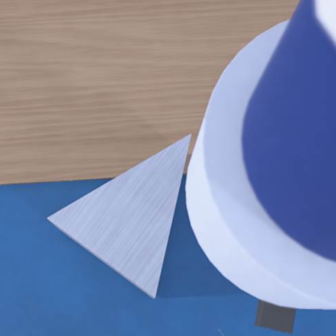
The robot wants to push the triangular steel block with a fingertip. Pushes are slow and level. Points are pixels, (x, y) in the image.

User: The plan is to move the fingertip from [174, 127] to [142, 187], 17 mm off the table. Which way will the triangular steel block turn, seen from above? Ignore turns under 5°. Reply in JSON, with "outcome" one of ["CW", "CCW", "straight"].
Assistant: {"outcome": "CW"}
